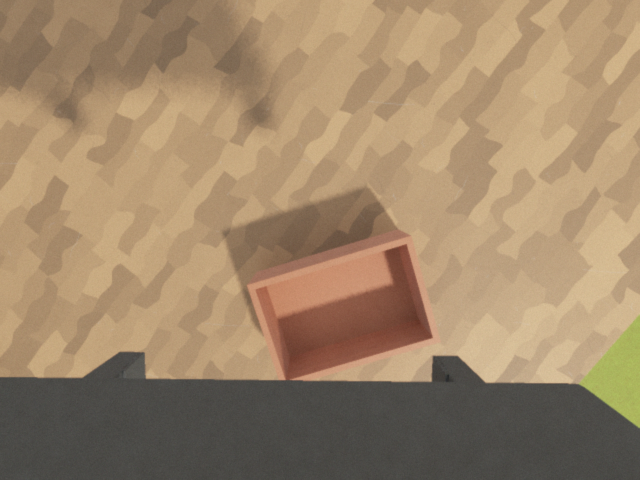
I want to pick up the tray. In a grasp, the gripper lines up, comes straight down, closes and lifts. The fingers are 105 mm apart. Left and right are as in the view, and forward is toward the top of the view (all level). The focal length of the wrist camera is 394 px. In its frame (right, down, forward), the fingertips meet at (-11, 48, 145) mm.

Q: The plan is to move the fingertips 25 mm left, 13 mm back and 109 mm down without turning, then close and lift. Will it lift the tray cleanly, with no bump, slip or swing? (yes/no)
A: yes

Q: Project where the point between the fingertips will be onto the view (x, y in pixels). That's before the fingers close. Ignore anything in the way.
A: (262, 313)

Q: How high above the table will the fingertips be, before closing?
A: 29 mm

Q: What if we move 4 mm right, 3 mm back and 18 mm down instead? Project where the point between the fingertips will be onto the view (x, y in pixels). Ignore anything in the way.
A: (302, 358)

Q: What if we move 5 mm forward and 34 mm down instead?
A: (294, 326)

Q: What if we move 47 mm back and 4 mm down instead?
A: (290, 478)

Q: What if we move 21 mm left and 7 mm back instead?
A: (232, 387)
